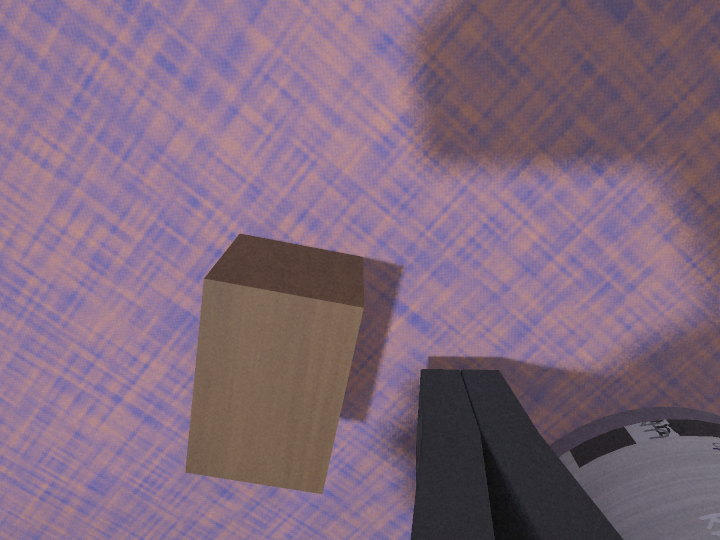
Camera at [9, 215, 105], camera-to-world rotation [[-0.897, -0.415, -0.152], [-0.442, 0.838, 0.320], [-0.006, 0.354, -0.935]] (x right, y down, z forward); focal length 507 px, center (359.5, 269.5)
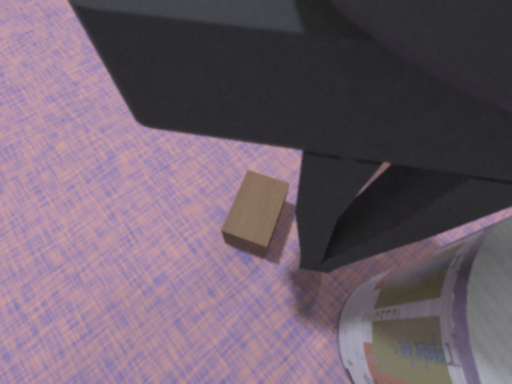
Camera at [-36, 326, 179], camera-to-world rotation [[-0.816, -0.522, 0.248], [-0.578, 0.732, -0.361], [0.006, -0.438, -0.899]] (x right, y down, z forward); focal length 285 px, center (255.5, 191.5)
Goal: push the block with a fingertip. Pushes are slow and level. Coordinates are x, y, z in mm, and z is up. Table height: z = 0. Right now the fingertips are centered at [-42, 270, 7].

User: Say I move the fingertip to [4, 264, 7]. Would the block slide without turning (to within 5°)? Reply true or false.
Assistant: false

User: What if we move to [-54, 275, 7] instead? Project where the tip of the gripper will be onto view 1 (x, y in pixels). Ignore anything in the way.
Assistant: [491, 443]
